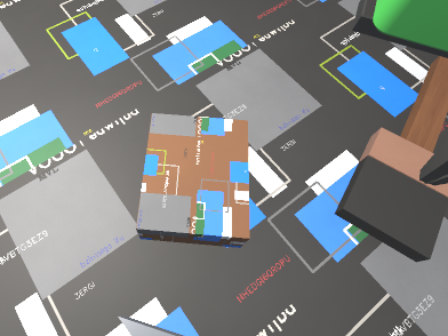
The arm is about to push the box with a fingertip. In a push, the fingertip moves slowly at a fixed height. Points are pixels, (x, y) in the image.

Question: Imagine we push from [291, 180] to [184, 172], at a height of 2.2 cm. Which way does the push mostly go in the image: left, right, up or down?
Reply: left

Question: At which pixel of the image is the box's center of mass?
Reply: [194, 178]

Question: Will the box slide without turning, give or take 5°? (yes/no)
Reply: yes
